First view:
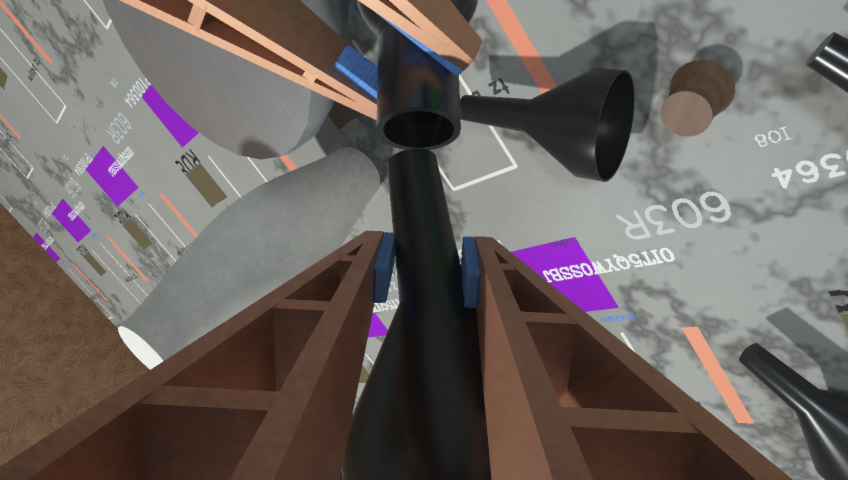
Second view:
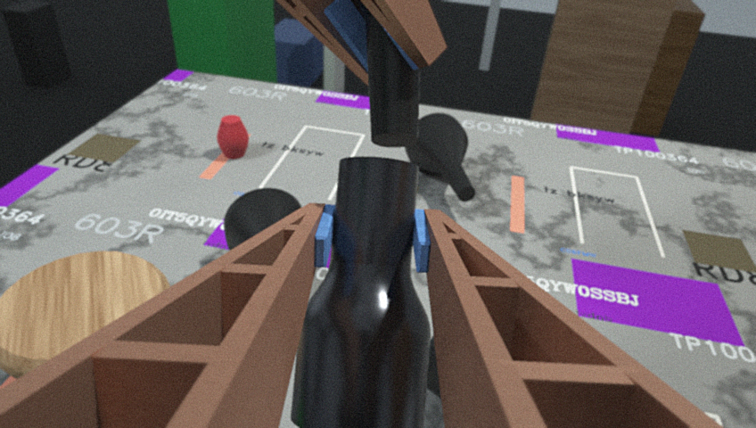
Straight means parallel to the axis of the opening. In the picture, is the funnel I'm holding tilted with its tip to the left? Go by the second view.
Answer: No

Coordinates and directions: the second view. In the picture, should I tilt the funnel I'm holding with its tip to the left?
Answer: Yes

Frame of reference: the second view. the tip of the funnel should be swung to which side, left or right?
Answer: left

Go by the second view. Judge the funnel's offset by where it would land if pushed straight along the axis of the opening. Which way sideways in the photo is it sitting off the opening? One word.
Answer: right

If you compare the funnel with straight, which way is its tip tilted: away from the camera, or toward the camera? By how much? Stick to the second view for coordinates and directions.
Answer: Toward the camera, 6.0 degrees
